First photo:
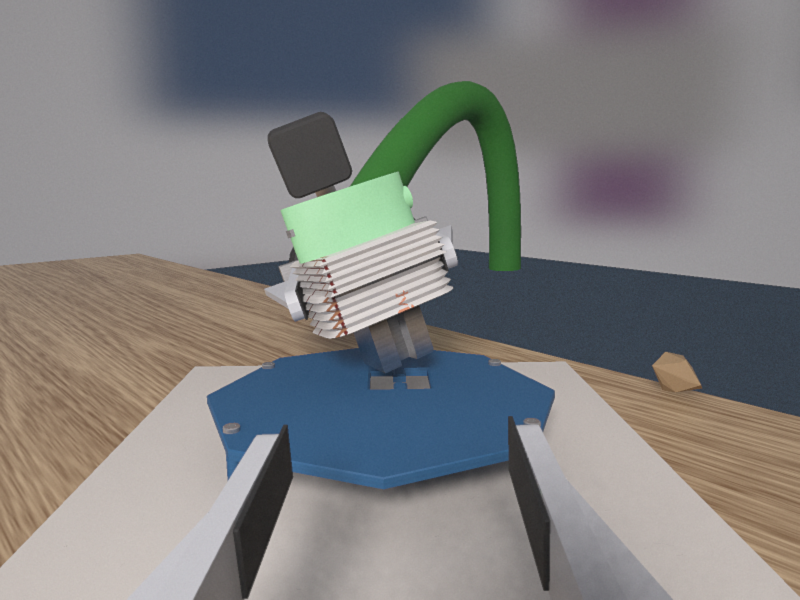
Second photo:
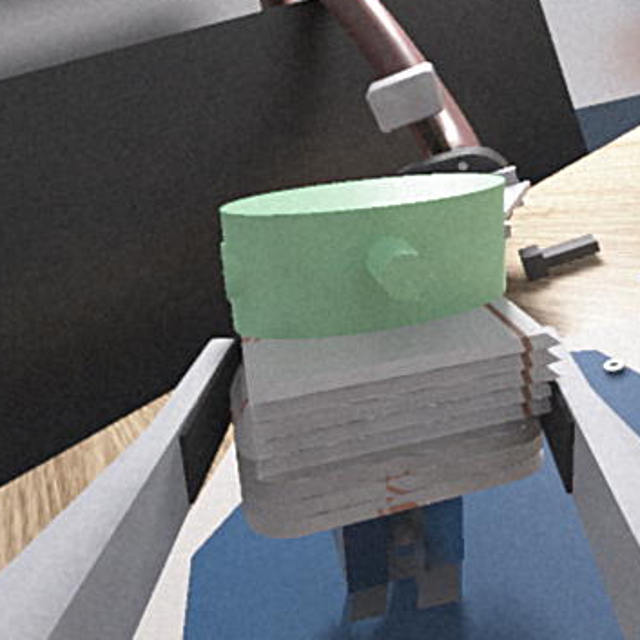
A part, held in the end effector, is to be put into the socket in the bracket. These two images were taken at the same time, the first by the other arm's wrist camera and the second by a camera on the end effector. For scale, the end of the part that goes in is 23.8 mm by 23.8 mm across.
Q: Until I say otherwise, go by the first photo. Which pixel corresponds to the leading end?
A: x=398, y=358

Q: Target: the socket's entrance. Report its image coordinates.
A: x=399, y=377

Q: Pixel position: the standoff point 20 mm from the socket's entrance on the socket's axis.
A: x=399, y=333

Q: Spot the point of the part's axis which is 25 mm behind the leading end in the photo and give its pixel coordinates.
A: x=380, y=304

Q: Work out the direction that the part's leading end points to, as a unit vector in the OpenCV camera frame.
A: [0.31, 0.93, 0.18]

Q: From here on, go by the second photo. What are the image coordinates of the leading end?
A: x=390, y=535

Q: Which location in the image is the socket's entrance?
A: x=402, y=558

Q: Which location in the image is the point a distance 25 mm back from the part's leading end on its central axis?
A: x=384, y=433

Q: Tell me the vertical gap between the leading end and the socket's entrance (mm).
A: 7.9

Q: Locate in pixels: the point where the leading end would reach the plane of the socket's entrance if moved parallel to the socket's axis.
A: x=403, y=566

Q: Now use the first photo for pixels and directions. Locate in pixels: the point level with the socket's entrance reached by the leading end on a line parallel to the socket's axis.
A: x=399, y=376

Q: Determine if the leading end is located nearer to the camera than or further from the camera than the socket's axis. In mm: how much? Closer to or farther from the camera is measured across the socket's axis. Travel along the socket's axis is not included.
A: 2.2 mm further

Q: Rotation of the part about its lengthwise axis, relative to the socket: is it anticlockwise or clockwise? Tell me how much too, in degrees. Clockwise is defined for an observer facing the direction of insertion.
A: 23° anticlockwise

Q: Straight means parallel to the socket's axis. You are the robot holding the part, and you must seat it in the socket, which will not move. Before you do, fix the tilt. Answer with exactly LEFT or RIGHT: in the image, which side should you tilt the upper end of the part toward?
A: RIGHT

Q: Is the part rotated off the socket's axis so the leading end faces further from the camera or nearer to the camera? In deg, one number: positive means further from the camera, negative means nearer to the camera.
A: -1

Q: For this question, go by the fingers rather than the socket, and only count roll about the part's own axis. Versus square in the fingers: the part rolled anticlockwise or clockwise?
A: anticlockwise

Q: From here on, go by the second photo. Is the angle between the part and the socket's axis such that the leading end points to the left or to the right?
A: left

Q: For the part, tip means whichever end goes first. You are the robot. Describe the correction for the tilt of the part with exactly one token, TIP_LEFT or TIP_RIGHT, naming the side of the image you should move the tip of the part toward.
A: TIP_RIGHT
